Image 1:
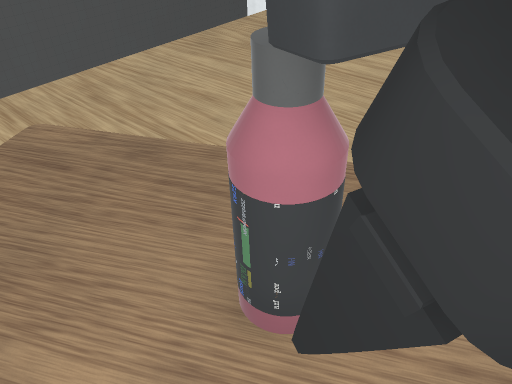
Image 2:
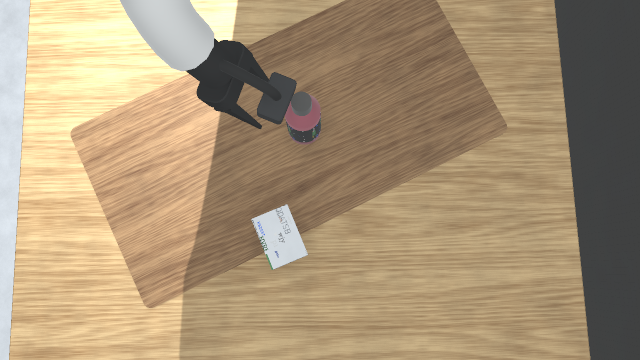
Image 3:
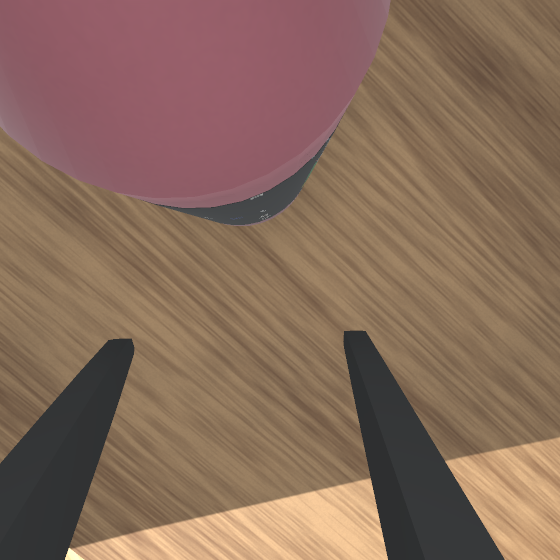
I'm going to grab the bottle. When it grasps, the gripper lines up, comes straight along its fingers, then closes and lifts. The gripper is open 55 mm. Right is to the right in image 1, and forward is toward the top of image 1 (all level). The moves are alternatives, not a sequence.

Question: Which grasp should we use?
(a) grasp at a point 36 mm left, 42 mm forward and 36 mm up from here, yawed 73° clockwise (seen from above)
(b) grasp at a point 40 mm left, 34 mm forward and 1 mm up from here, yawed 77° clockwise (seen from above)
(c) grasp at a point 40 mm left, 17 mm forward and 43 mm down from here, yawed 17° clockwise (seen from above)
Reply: (a)

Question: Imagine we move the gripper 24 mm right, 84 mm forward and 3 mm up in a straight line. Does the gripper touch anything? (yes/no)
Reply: yes
